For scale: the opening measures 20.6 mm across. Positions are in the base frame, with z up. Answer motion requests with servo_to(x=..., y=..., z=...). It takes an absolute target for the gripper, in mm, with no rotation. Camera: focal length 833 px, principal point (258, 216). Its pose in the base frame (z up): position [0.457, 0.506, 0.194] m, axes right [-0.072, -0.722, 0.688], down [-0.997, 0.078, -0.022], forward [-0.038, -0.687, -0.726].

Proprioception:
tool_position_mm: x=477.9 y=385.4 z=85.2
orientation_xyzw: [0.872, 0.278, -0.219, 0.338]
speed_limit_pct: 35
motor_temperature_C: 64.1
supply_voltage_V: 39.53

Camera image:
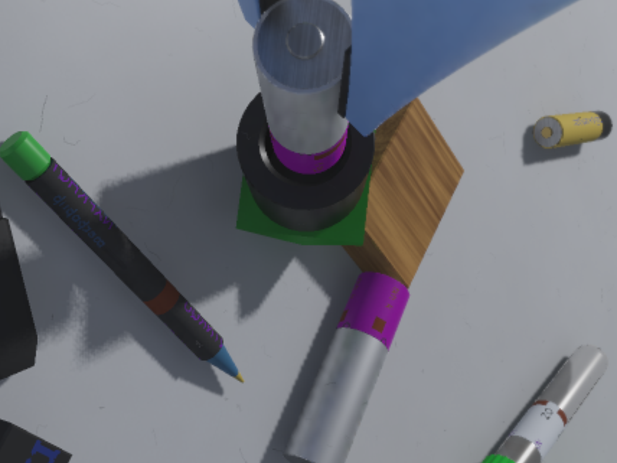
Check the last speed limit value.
35%

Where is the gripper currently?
x=477.9 y=385.4 z=85.2

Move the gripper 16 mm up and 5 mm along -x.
servo_to(x=472.9, y=385.4, z=101.2)
